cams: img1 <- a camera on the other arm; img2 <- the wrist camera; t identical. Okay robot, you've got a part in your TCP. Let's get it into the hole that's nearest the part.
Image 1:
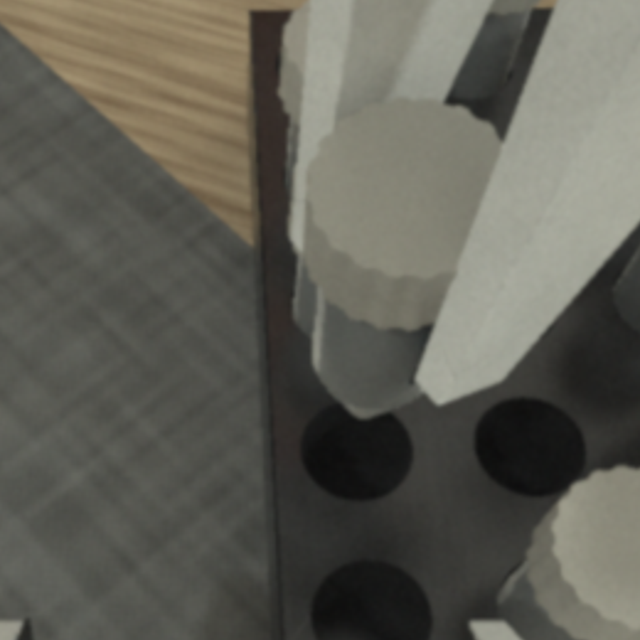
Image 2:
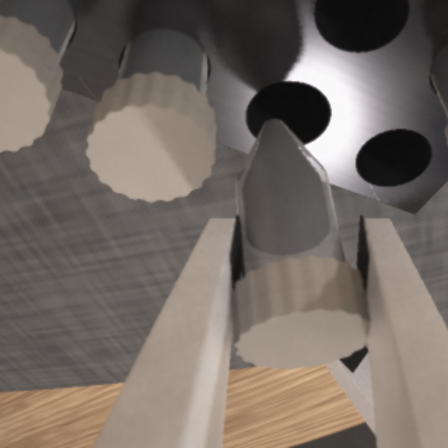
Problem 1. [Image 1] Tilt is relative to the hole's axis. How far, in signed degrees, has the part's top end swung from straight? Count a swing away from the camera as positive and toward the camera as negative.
-5.5°

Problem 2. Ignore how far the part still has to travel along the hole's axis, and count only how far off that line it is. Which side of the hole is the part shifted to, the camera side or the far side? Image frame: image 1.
The far side, 5.4 mm.

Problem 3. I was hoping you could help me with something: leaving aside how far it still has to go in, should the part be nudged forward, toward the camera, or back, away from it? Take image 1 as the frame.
forward
